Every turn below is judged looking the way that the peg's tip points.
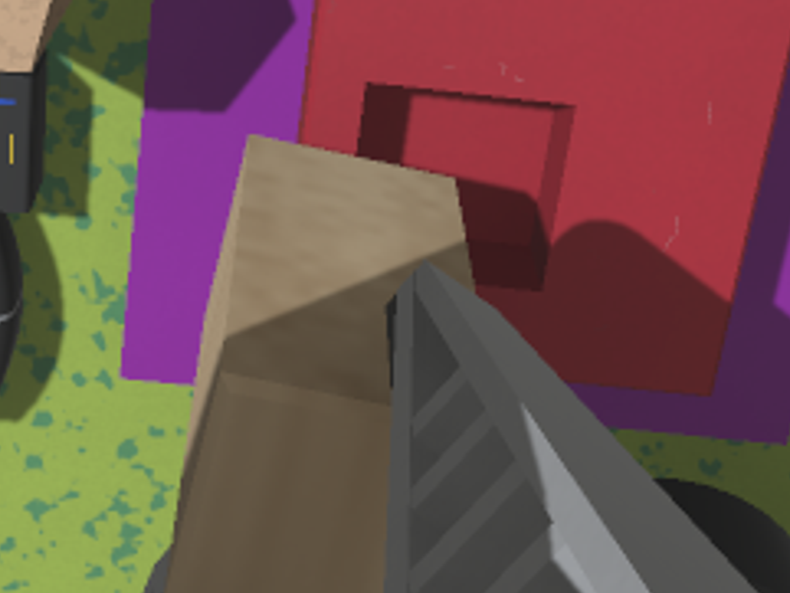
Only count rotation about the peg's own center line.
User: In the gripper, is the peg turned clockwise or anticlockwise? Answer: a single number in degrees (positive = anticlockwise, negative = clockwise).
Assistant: 24
